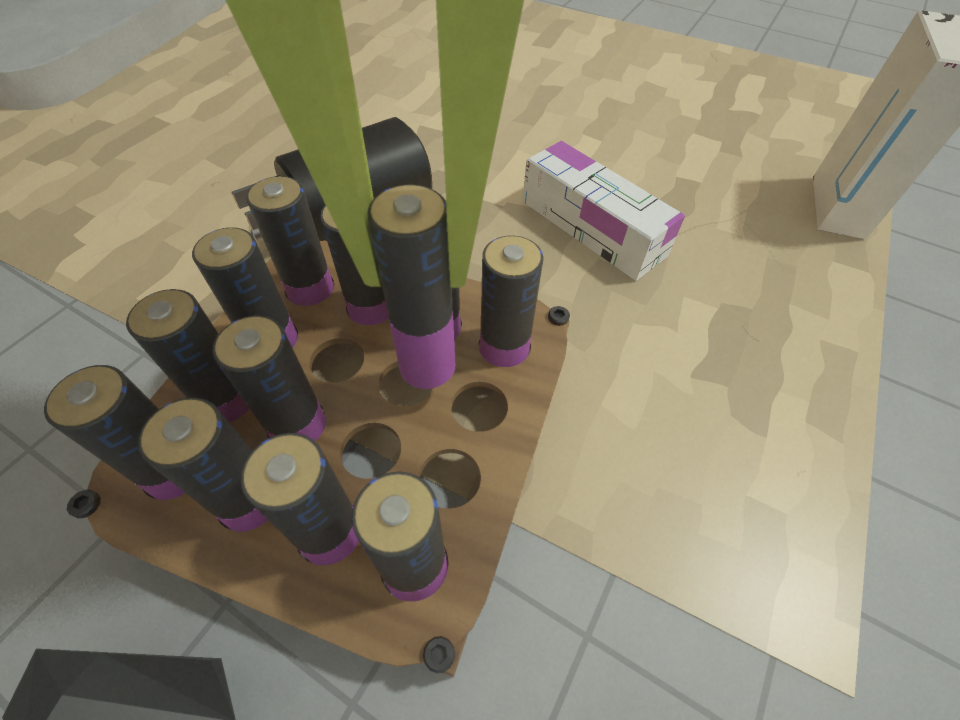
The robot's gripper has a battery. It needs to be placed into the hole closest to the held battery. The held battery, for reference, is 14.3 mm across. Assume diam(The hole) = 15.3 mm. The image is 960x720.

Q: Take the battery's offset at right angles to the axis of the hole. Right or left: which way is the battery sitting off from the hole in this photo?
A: right
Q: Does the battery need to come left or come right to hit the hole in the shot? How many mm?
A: Left, 6.1 mm
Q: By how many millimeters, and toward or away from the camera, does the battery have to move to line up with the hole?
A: 2.9 mm away from the camera.
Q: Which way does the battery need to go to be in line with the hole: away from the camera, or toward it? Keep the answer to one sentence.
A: It needs to go away from the camera.
